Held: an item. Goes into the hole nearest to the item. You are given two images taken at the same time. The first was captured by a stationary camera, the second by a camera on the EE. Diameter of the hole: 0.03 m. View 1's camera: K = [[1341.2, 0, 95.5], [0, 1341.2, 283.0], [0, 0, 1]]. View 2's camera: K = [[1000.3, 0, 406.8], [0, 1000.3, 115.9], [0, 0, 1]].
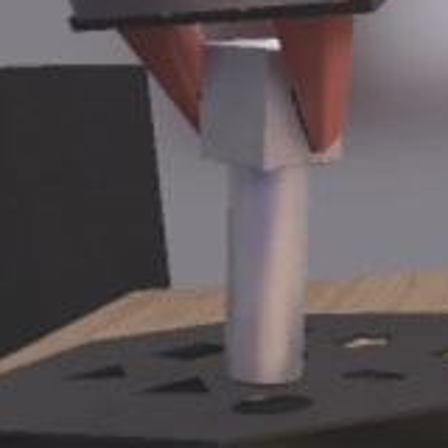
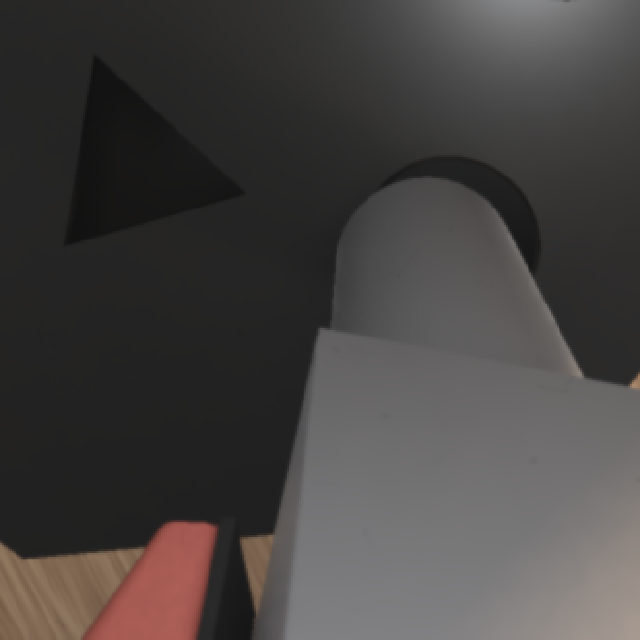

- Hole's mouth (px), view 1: (272, 404)
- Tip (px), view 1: (262, 377)
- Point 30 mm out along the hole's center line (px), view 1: (264, 325)
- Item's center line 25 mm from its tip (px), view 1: (264, 312)
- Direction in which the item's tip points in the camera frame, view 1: [0.00, 0.97, 0.24]
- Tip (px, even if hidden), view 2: (424, 260)
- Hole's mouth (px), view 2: (449, 244)
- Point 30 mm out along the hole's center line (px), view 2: (434, 304)
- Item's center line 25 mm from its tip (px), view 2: (435, 315)
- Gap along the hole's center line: 10.2 mm
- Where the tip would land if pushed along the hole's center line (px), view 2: (430, 242)
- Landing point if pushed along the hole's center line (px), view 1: (265, 403)
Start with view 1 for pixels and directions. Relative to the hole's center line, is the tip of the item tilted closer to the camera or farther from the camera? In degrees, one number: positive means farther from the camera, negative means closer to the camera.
5.8
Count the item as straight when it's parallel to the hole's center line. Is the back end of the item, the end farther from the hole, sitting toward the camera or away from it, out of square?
Toward the camera
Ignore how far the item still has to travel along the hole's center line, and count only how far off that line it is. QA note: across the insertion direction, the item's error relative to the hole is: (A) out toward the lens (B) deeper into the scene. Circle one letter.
B
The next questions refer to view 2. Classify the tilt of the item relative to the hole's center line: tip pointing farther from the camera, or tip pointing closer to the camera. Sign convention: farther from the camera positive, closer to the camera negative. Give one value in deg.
2.5
